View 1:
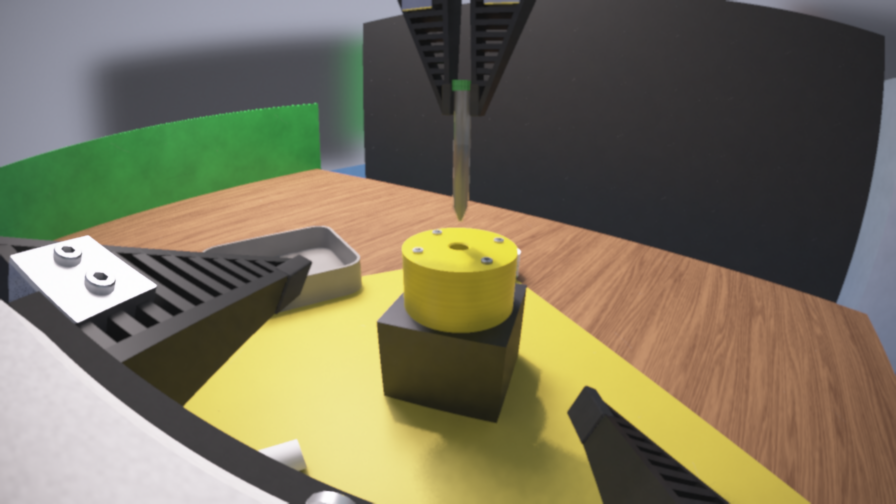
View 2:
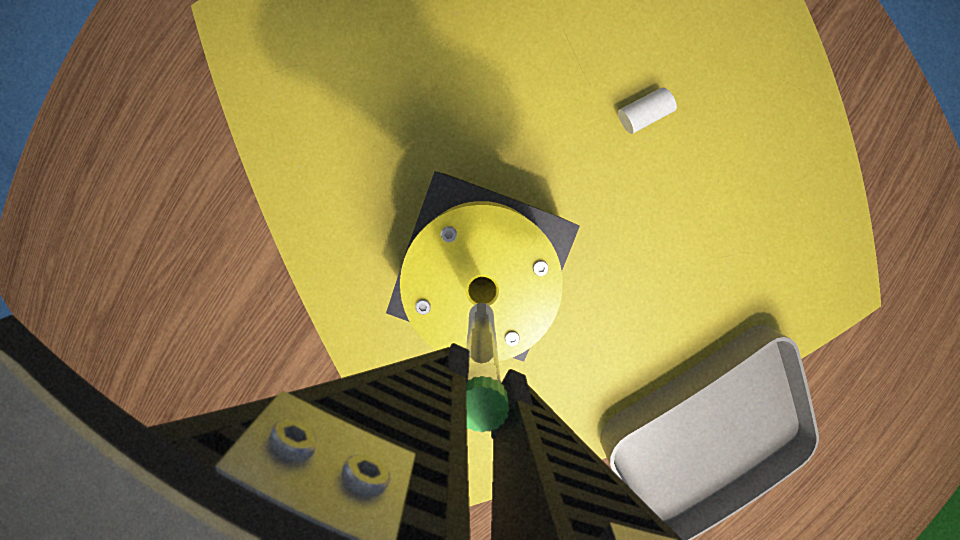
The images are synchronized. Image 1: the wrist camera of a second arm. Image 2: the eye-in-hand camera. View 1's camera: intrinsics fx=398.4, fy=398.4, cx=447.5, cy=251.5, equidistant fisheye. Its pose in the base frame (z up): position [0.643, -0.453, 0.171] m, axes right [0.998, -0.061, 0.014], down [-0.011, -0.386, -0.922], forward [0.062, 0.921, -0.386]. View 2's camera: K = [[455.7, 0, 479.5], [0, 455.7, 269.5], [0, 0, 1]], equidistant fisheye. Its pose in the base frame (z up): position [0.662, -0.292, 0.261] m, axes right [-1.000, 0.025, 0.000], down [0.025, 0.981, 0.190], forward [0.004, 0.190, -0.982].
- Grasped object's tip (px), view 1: [460, 221]
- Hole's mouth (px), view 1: [459, 246]
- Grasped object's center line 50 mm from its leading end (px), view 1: [462, 129]
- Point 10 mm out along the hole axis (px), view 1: [459, 228]
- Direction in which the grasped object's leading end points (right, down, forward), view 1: [-0.01, 0.92, 0.39]
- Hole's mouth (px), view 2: [482, 291]
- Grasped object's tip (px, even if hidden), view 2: [481, 309]
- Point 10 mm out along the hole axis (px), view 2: [482, 297]
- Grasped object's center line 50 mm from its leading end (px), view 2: [481, 362]
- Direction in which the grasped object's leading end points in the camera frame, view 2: [0.00, -0.19, 0.98]
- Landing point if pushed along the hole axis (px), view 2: [481, 299]
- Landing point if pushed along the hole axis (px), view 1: [459, 243]
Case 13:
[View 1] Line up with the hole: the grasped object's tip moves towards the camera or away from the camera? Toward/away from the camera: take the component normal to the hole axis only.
Towards
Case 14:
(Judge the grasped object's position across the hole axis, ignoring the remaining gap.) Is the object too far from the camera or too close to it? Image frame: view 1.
Too far from the camera, by 3.5 mm.
